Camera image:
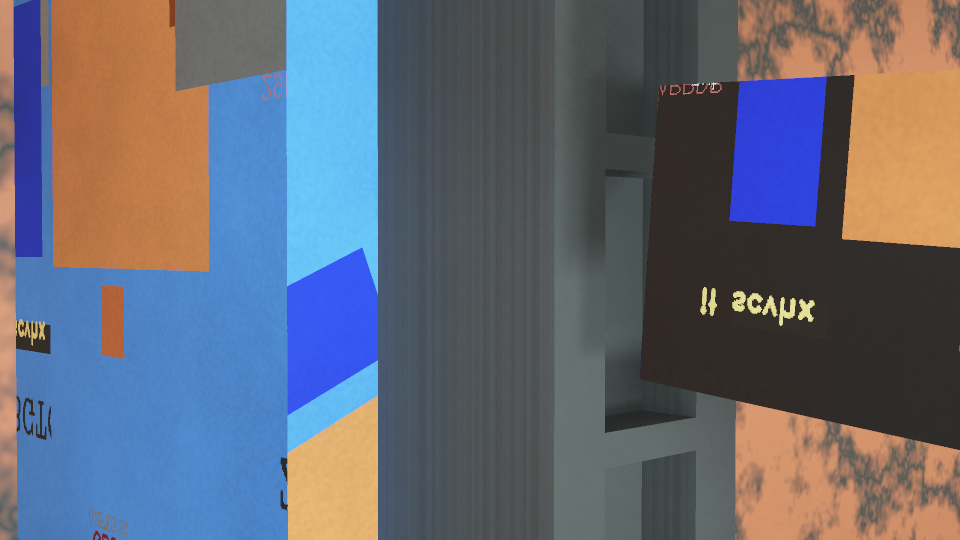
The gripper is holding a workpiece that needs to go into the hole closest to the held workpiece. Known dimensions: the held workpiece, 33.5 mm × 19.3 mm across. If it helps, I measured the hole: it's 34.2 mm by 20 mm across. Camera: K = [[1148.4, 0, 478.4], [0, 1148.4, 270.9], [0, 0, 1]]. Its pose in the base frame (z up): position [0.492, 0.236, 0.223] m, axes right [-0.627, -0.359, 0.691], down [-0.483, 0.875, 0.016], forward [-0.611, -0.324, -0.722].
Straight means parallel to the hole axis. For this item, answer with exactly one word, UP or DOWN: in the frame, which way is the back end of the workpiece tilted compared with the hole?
DOWN

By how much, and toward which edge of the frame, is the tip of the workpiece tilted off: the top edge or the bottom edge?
4° toward the top edge

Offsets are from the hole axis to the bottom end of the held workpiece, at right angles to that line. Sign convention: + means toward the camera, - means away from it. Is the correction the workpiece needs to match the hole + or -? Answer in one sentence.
The correction is -.

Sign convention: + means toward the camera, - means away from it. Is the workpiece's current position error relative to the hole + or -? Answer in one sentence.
The error is +.

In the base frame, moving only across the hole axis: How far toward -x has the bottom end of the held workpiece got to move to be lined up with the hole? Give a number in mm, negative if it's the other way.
13.4

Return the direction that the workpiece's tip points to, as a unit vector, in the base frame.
[-0.05, -0.11, -0.99]

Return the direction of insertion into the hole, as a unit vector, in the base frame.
[0.00, 0.00, -1.00]

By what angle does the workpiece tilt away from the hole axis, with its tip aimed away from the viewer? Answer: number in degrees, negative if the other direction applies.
6

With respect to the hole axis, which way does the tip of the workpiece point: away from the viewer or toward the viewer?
away

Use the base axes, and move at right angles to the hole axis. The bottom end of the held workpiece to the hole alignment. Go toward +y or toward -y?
+y

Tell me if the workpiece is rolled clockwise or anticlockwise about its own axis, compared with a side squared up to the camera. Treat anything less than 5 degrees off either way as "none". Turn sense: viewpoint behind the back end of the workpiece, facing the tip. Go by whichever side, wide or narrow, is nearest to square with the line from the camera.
none

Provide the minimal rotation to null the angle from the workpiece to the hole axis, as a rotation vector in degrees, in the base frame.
[6, -3, 0]

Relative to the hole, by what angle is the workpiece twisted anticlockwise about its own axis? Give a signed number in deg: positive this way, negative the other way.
-1

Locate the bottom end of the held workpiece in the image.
(700, 235)

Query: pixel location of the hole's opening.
(653, 298)

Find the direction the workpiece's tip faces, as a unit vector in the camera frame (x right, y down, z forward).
[-0.62, -0.09, 0.78]

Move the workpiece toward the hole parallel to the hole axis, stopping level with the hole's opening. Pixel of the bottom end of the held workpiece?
(602, 236)

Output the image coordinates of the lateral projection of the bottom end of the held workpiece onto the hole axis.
(749, 302)

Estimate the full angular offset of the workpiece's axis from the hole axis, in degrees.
7 degrees
